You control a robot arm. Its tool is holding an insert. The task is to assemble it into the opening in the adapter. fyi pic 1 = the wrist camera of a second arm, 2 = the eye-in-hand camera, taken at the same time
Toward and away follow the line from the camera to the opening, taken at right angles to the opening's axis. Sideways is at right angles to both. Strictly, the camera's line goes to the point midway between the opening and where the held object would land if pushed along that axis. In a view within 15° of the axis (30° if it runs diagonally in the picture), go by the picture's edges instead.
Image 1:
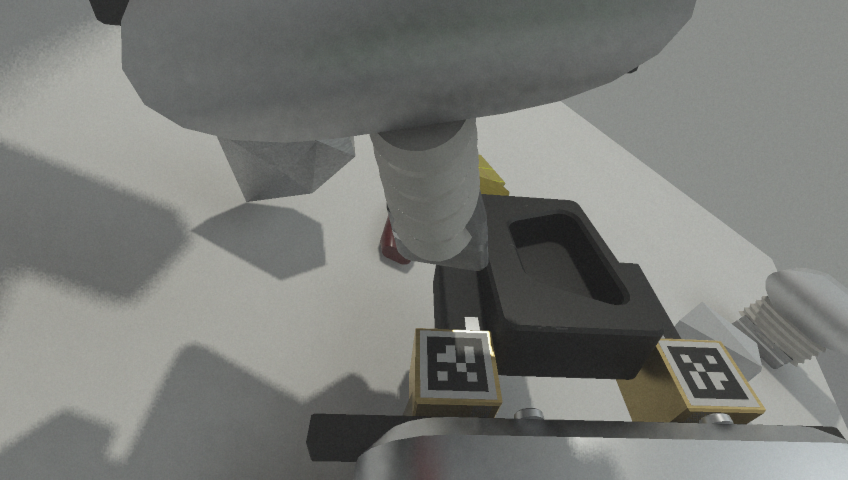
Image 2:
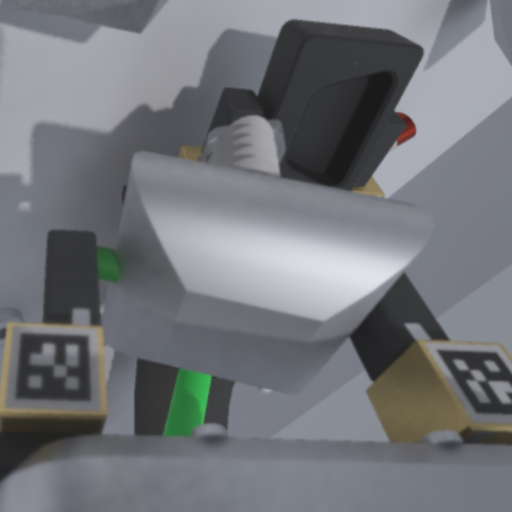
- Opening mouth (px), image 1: [557, 247]
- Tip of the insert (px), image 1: [437, 220]
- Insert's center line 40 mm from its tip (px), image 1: [409, 33]
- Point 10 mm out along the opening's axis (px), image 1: [569, 216]
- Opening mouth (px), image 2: [334, 133]
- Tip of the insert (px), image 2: [230, 164]
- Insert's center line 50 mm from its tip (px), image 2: [232, 294]
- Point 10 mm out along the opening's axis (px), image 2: [349, 149]
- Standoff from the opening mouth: 11.3 mm
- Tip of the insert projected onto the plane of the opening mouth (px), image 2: [220, 146]
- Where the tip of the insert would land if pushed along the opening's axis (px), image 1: [432, 258]
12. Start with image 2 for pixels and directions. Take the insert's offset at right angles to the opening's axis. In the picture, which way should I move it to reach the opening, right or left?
right
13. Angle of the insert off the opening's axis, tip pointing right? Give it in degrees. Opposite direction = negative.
14.1
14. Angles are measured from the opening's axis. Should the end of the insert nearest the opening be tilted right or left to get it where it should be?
left
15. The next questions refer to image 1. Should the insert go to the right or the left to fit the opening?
It should go to the right.
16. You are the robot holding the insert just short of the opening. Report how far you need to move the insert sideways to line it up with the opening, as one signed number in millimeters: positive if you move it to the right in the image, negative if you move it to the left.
+30.2 mm
